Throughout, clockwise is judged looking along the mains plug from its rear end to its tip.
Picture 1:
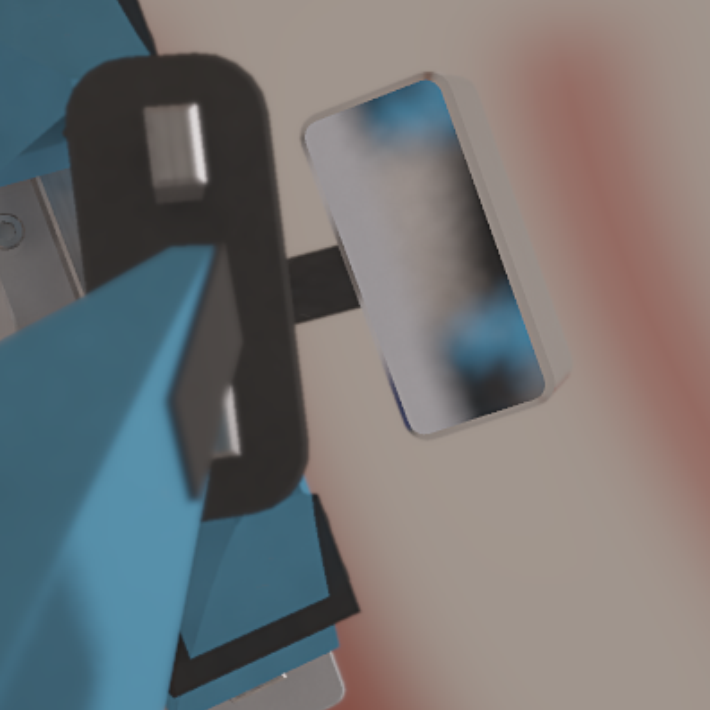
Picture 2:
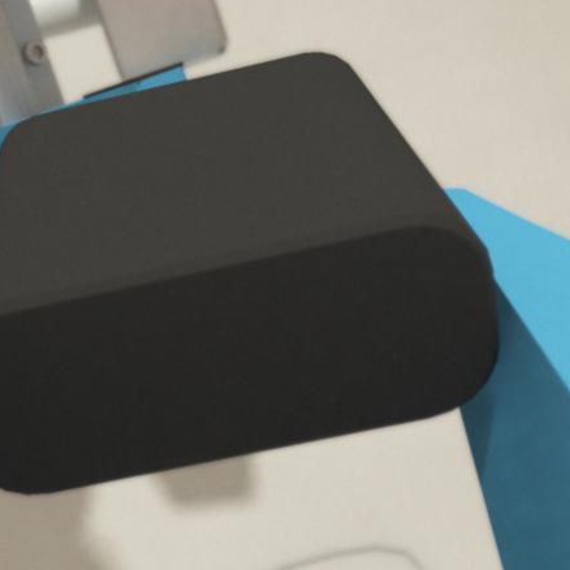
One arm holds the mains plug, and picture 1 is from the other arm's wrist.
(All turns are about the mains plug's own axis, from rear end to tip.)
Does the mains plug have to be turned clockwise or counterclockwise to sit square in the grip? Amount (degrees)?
Clockwise, 13°
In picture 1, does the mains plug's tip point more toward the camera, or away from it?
Toward
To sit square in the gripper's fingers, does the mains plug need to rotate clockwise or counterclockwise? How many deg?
Clockwise, 13°
